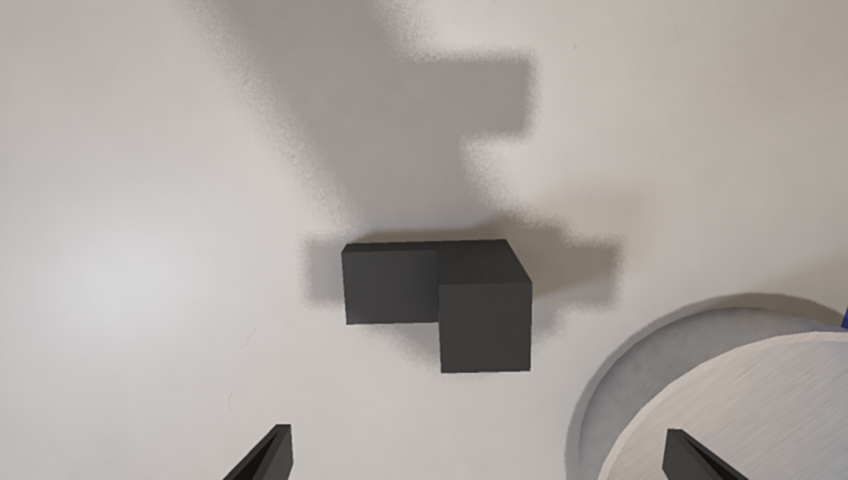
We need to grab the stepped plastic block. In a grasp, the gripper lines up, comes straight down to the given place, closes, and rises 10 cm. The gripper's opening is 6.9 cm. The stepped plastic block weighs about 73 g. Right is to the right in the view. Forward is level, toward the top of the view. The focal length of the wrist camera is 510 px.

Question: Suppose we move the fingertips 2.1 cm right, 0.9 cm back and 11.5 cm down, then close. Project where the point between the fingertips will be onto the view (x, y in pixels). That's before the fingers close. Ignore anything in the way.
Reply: (502, 285)

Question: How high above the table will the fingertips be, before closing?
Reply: 2.3 cm

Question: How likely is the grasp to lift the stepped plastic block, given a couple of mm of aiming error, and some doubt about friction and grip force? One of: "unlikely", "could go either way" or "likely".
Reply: likely

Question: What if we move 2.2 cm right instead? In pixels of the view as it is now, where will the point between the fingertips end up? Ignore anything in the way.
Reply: (596, 446)

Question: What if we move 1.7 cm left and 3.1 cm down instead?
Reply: (398, 366)
